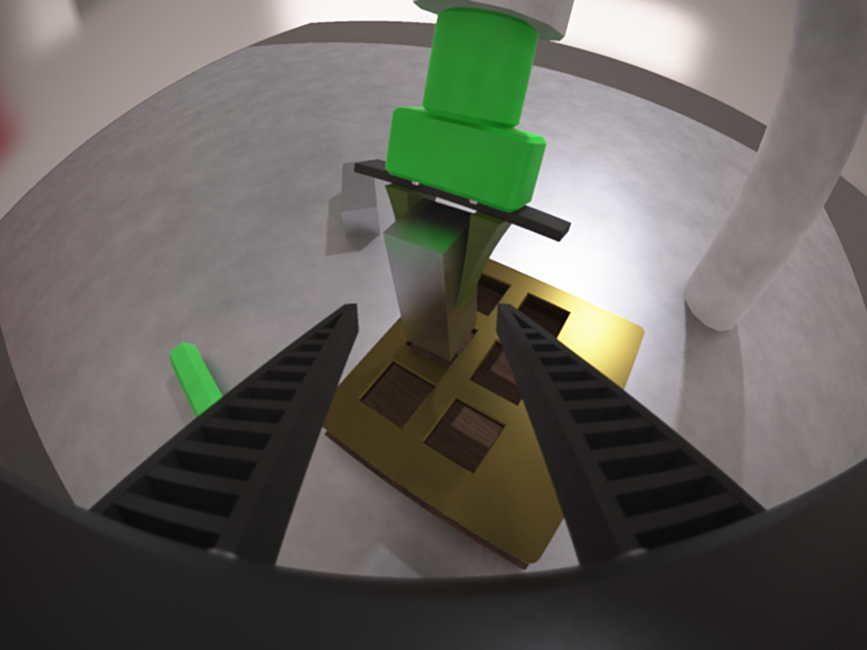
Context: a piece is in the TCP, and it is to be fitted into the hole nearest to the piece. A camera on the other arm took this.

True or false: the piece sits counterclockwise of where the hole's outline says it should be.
True.
